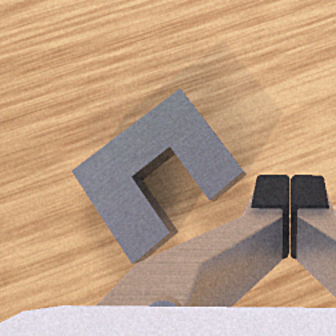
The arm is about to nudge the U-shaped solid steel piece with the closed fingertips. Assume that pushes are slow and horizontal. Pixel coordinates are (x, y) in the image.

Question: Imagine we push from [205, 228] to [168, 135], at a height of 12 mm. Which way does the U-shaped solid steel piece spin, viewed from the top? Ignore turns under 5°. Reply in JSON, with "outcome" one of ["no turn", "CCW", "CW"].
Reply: {"outcome": "CCW"}

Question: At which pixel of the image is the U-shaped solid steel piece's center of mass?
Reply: [159, 168]

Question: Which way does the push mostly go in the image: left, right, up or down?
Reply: up
